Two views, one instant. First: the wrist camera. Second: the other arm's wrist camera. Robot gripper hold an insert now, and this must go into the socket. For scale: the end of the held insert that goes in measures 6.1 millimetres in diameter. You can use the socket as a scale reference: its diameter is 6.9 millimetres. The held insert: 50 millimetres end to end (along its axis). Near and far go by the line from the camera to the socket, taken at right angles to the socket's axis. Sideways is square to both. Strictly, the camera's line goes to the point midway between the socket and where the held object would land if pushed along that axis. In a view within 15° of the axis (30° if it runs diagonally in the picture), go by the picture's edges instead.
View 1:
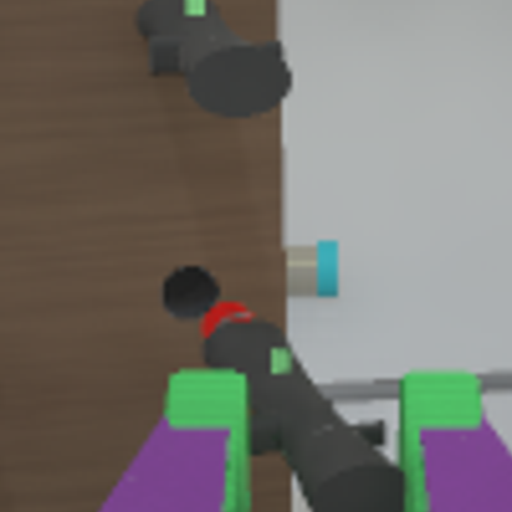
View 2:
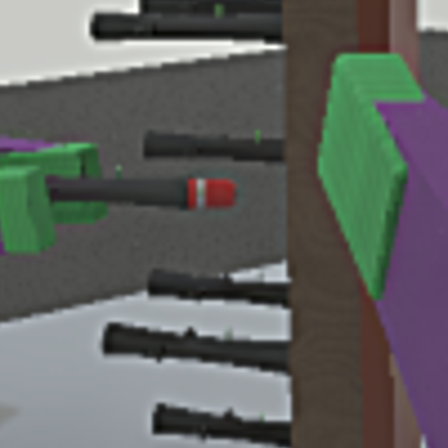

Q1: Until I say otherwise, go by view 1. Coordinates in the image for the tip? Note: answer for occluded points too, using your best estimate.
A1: (223, 321)
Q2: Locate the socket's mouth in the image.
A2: (190, 293)
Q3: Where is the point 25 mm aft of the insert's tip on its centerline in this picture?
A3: (283, 397)
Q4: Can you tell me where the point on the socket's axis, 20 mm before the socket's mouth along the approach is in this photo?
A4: (216, 346)
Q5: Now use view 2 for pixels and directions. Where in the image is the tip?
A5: (235, 194)
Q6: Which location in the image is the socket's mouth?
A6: (296, 196)
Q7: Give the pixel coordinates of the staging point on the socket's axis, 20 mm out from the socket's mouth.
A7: (199, 190)
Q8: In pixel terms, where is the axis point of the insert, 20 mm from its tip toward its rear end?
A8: (138, 191)
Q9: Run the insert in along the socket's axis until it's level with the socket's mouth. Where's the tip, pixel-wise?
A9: (294, 198)
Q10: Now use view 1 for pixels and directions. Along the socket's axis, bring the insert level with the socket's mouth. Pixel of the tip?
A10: (207, 290)
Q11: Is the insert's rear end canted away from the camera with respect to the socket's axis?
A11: yes
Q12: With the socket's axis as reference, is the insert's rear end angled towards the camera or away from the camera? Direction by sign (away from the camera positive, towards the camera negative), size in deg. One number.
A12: 2
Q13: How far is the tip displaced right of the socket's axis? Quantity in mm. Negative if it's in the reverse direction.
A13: 2.1
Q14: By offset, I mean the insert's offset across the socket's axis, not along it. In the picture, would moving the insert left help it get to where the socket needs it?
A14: Yes
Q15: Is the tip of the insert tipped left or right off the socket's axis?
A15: left
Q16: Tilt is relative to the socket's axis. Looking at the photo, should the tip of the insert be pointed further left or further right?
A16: It should be pointed further right.
